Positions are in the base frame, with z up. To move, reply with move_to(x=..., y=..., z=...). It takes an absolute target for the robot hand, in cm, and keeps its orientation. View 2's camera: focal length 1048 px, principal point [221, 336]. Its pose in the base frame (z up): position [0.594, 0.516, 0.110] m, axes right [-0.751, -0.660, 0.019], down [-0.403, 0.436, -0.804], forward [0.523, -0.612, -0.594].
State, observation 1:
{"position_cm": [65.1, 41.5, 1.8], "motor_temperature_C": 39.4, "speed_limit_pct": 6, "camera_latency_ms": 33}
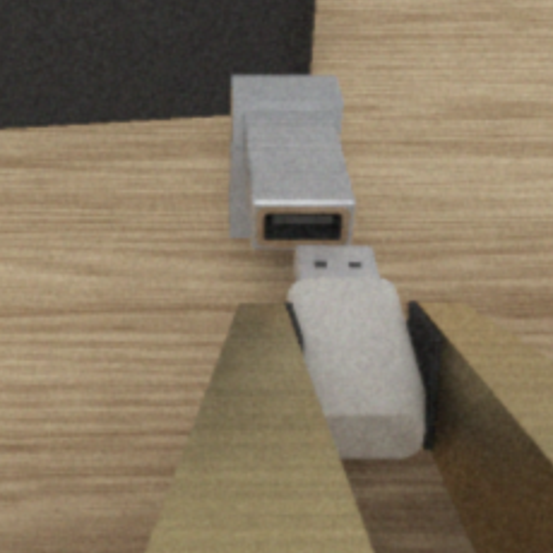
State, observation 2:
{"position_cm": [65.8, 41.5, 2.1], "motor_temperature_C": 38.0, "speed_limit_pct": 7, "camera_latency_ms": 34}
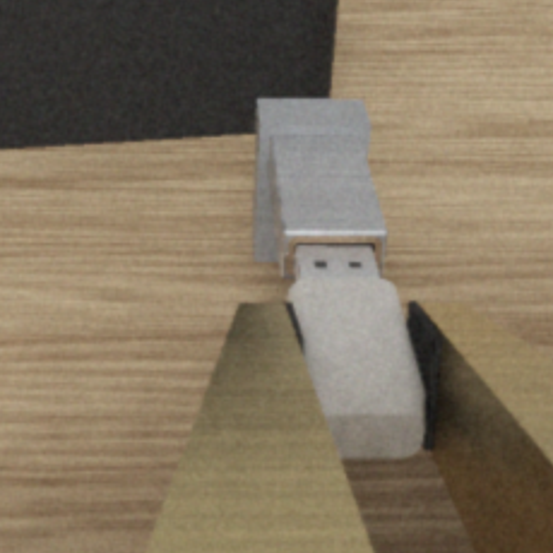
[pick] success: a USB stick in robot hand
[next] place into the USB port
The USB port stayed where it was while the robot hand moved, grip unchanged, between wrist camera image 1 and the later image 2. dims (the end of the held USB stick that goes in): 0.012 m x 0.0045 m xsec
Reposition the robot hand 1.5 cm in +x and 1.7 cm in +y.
move_to(x=67.3, y=43.2, z=2.1)
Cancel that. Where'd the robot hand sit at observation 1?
[65.1, 41.5, 1.8]
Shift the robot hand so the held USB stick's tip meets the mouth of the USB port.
move_to(x=65.8, y=41.5, z=2.1)
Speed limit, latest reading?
7%
